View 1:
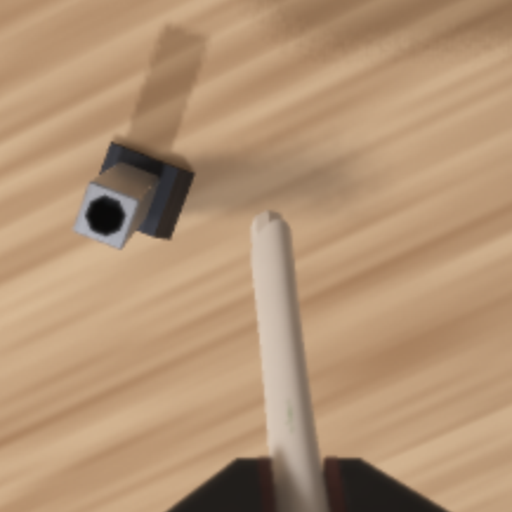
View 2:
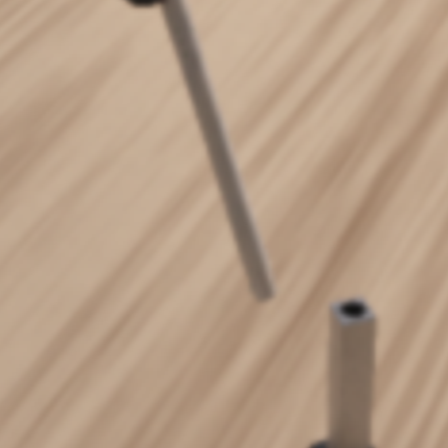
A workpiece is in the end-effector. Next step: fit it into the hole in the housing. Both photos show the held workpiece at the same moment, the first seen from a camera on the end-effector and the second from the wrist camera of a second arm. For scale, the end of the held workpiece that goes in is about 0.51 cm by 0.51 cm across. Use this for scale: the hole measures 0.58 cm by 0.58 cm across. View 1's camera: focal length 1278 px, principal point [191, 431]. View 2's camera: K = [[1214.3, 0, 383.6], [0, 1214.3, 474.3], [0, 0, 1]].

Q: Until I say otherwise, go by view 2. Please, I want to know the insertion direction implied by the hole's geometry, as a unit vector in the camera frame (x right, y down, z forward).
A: [-0.05, 0.70, 0.71]
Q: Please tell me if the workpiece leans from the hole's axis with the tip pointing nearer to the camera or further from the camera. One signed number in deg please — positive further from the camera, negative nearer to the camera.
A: -14
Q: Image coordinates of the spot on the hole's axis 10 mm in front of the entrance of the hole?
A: [354, 274]
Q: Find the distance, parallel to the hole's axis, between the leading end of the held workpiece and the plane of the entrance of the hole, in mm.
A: 17.2 mm
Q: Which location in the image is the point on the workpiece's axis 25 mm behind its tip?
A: [230, 184]
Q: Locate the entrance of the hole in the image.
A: [353, 309]
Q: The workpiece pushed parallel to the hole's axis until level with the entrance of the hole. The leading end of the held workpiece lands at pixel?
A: [268, 359]
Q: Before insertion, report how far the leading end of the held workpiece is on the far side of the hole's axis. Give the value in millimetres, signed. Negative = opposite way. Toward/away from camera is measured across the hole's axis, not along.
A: -18.2
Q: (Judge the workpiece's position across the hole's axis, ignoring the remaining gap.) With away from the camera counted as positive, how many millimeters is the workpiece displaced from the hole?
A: -18.2 mm
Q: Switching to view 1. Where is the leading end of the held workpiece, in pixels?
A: [268, 223]
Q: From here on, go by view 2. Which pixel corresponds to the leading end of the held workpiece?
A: [266, 297]
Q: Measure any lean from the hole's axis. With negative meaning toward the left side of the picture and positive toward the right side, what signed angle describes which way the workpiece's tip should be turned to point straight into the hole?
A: -15°
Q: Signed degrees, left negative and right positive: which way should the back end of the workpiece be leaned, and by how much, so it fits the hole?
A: +15°
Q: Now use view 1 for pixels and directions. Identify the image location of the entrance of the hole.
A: [105, 215]
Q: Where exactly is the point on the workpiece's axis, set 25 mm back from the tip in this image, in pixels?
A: [278, 309]
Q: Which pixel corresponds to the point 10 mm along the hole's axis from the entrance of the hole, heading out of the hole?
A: [98, 222]
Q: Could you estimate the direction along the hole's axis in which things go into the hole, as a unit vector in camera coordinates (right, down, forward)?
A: [0.05, -0.27, 0.96]
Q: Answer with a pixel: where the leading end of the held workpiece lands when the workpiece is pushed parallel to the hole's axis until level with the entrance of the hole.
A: [267, 211]
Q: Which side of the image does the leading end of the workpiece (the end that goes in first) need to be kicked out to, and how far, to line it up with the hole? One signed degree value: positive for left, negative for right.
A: -3°
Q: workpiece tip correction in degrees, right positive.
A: 3
